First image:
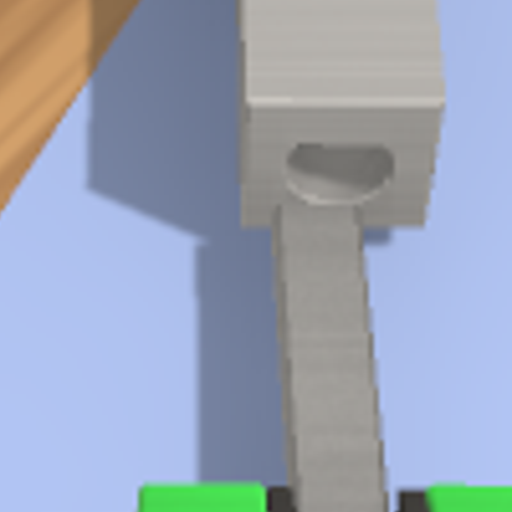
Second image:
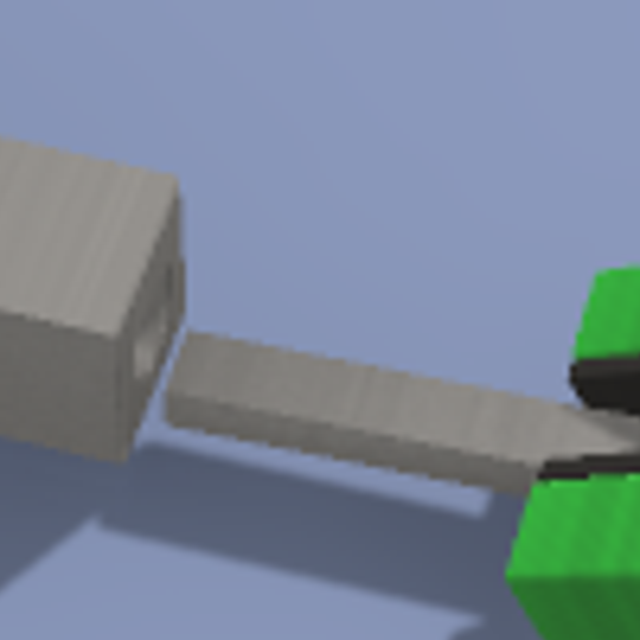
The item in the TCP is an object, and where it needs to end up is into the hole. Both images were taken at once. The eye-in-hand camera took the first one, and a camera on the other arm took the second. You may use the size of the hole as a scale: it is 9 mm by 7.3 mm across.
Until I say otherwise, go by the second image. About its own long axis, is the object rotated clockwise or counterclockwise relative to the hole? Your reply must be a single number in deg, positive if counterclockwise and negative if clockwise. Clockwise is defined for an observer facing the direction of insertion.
-1

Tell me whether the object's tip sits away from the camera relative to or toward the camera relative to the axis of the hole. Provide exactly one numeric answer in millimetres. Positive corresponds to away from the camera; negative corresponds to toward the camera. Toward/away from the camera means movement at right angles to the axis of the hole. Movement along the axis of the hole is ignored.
+2.0

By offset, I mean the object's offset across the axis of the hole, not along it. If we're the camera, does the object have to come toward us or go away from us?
toward us
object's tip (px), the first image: x=315, y=220
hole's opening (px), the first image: x=339, y=169
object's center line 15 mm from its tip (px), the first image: x=326, y=357
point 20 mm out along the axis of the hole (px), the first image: x=348, y=357
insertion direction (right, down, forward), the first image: [0.00, -0.84, 0.55]
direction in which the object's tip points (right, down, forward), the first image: [-0.02, -0.82, 0.57]
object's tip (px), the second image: x=177, y=377
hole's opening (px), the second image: x=153, y=322
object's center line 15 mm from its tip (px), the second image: x=359, y=413
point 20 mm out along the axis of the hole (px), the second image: x=397, y=379
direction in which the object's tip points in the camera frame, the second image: [-0.97, -0.20, 0.15]
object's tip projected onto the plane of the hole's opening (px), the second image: x=148, y=371
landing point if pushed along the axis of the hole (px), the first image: x=314, y=199

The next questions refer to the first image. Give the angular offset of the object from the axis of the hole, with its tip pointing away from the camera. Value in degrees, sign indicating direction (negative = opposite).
+1

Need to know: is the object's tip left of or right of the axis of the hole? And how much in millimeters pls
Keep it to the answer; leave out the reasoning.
left, 2.2 mm

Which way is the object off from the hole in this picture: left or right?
left
